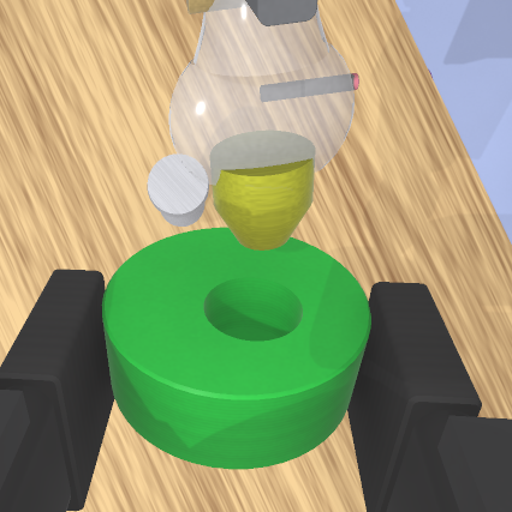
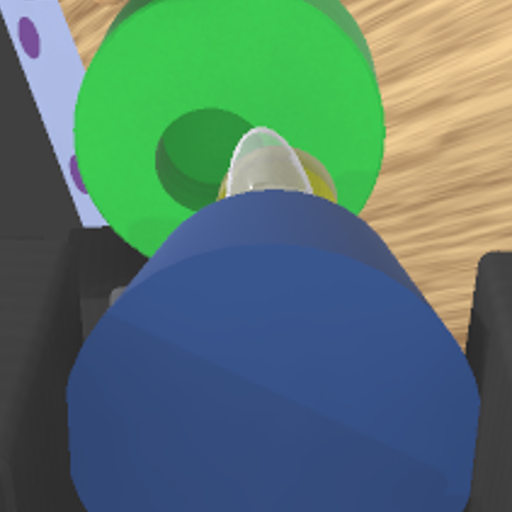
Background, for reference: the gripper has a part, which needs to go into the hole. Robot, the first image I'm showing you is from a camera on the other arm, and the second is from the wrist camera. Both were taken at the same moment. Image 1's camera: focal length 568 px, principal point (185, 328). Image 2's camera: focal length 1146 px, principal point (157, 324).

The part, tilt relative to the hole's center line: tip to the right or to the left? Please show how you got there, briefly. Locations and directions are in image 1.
Tip at (263, 235)
30 mm back along its center line: (259, 24)
If it were straight, that would be at (285, 23)
The difference has a component of 25.1 px to the left
At about 8.36 px/mm, that's 25.1 / 8.36 = 3.0 mm
Its back end leans asin(3.0 / 30) = 6° that way, so its tip points to the right
Answer: right

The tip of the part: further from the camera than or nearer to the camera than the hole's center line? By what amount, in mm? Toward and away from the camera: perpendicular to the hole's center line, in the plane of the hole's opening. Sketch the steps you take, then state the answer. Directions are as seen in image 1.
Image 1: tip at (263, 235), hole at (253, 307)
Image 2: tip at (277, 188), hole at (210, 162)
Let g be the gap along the axis, d the offset away from image 1's camera, and s the offset to the right in image 1
s ≈ 0.5 mm
In image 1 it looks 11.2 mm out along the axis: 0.77 g + 0.64 d = 11.2
In image 2 it looks 9.0 mm across the axis (right is positive): 0.99 d + 0.14 s = 9.0
Solving: g = 7.0 mm, d = 9.0 mm
Answer: further, 9.0 mm
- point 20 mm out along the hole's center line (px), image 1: (264, 188)
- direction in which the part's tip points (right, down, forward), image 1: [0.10, 0.75, 0.66]
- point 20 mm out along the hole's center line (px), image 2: (200, 223)
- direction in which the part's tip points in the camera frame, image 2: [0.11, -0.40, 0.91]
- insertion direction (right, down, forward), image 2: [0.10, -0.49, 0.87]
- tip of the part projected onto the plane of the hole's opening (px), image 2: (278, 167)
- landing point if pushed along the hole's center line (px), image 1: (259, 272)

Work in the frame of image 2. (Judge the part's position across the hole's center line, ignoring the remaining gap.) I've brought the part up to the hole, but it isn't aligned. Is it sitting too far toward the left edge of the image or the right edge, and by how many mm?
The right edge, 9.0 mm

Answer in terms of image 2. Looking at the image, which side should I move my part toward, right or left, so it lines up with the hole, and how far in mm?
Left, 9.0 mm

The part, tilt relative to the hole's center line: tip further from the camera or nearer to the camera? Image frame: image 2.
further

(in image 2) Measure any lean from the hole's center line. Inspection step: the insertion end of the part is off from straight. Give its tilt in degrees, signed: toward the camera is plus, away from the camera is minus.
-6°
